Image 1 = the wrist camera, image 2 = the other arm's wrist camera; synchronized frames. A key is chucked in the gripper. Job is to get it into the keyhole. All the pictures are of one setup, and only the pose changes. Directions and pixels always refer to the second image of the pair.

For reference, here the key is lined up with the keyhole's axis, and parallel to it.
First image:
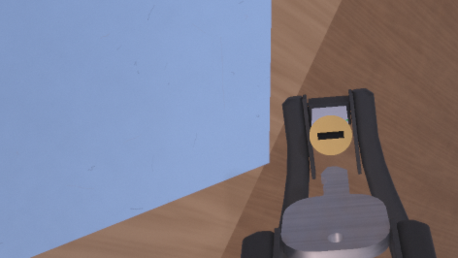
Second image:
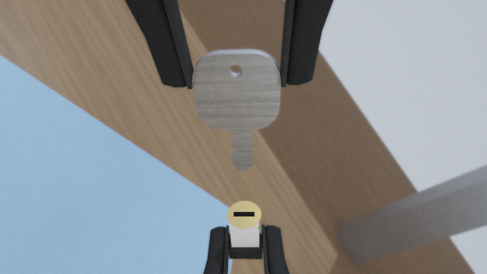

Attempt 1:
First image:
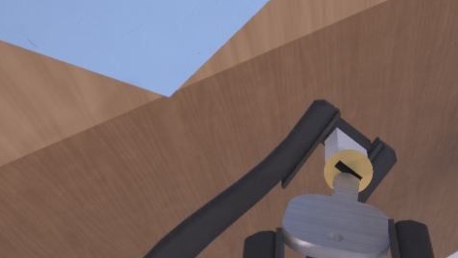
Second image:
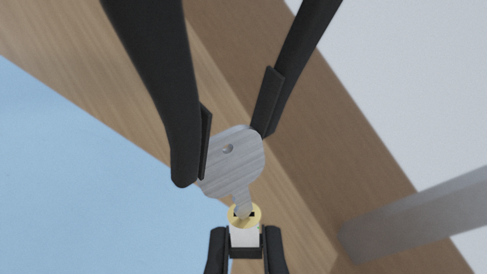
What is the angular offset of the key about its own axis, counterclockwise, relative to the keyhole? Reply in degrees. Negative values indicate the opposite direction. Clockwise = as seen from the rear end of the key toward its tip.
30.2
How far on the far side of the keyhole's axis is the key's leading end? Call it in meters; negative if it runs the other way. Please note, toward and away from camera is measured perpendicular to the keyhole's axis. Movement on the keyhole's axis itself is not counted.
-0.001
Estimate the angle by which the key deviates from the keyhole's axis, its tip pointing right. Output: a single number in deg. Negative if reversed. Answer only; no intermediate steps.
7.0
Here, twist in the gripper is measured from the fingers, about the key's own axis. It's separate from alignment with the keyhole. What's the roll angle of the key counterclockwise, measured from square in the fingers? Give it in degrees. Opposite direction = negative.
-13.9
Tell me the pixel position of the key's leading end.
[244, 216]
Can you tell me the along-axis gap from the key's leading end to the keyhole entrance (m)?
0.000

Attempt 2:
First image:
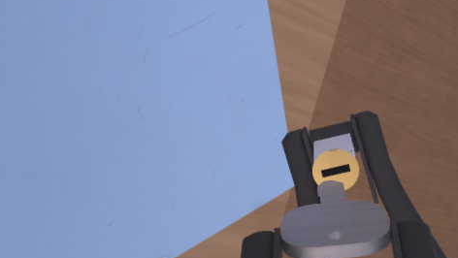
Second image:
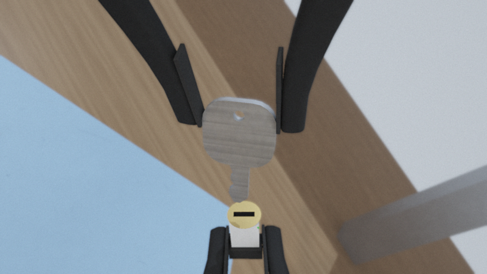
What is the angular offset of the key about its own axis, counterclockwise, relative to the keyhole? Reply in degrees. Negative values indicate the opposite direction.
-9.3
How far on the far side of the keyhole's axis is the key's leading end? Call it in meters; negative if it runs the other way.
0.001
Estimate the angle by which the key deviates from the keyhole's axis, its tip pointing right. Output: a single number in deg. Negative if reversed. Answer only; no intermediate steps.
-4.2
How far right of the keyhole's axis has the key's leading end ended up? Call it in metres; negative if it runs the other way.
-0.002
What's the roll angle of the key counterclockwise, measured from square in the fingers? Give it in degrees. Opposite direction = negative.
0.2
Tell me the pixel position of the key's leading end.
[237, 200]
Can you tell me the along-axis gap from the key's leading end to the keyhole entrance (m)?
0.009

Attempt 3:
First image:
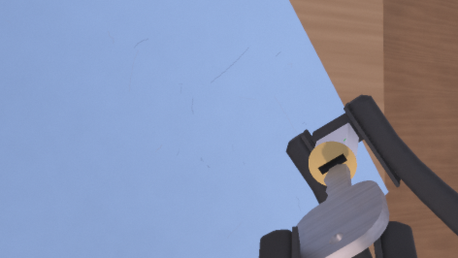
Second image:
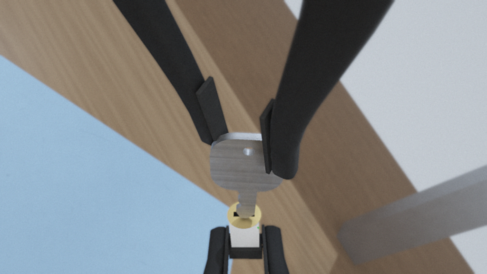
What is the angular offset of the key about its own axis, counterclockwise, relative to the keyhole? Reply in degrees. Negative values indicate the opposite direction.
-0.7
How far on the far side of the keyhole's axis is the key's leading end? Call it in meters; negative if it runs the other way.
-0.002
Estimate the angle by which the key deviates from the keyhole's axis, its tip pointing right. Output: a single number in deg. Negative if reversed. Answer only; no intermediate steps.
-4.3
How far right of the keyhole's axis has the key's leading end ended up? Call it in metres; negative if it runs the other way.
0.000
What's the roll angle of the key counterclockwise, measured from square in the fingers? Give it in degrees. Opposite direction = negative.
28.0
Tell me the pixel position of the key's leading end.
[243, 215]
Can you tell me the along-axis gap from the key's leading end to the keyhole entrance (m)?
0.001
